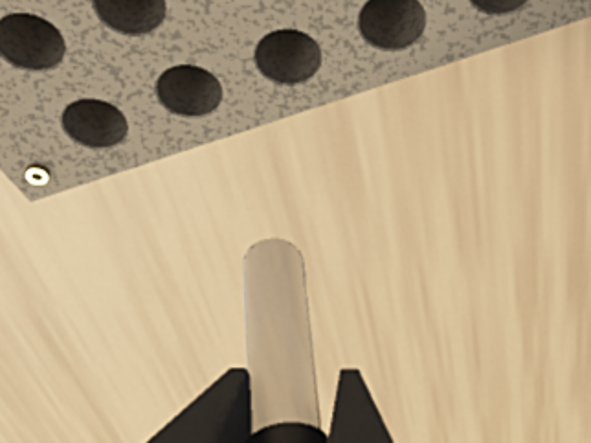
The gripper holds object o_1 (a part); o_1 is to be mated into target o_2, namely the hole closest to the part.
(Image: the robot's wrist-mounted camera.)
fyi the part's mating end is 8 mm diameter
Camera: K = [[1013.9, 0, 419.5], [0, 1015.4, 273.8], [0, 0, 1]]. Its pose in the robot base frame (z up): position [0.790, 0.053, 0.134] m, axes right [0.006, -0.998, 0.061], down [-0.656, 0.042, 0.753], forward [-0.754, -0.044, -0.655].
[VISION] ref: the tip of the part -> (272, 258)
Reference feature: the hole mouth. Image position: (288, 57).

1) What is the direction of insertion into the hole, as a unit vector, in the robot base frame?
[0.00, 0.00, -1.00]
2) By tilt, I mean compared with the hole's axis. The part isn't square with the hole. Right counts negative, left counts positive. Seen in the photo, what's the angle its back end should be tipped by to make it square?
5°
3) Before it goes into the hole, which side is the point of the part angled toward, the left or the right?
It's angled toward the left.
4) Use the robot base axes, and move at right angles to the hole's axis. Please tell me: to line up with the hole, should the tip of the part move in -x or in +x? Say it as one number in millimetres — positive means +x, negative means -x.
1.4
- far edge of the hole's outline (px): (287, 84)
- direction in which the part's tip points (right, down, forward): [-0.15, -0.69, 0.71]
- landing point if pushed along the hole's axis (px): (281, 65)
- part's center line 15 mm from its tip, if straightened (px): (268, 351)
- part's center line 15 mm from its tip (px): (279, 344)
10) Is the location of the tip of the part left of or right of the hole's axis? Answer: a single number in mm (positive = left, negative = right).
1.0
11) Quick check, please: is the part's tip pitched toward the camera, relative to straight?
No
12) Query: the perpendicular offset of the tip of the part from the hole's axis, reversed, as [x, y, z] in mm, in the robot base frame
[1.4, -1.2, 0.0]
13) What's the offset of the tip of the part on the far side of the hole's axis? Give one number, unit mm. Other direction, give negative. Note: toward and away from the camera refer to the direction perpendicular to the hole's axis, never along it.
1.5
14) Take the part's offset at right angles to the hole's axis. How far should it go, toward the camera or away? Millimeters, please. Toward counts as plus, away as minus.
+1.5 mm
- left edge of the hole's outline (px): (255, 55)
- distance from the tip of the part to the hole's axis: 1.8 mm
